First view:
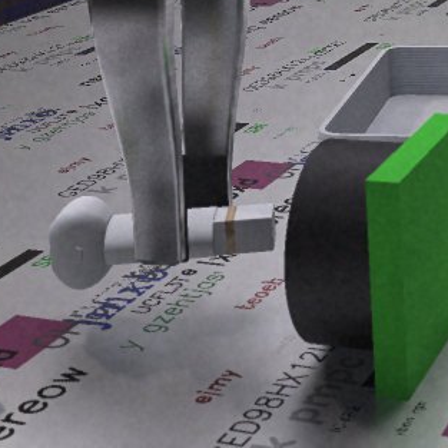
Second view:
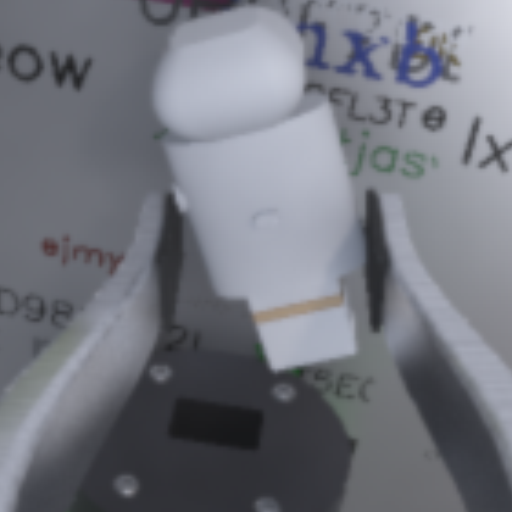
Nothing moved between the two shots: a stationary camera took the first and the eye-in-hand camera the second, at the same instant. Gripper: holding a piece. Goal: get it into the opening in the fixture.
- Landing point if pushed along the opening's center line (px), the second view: (297, 437)
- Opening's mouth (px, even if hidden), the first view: (326, 255)
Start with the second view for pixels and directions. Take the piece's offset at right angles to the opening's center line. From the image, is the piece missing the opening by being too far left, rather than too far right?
No
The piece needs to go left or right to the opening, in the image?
Left
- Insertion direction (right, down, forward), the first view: [0.95, 0.01, -0.30]
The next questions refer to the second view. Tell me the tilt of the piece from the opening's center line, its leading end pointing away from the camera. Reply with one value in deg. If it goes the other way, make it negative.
-1
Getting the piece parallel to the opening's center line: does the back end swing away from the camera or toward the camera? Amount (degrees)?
Toward, 1 deg
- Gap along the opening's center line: 25.7 mm
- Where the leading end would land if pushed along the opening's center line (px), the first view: (347, 232)
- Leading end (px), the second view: (314, 347)
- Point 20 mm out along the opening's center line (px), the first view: (267, 250)
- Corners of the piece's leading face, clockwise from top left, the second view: (274, 340), (352, 323), (355, 353), (274, 370)
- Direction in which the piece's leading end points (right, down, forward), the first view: [1.00, -0.07, 0.07]
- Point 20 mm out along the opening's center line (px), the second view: (224, 354)
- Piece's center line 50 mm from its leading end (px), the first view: (119, 239)
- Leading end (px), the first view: (273, 226)
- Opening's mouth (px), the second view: (216, 423)
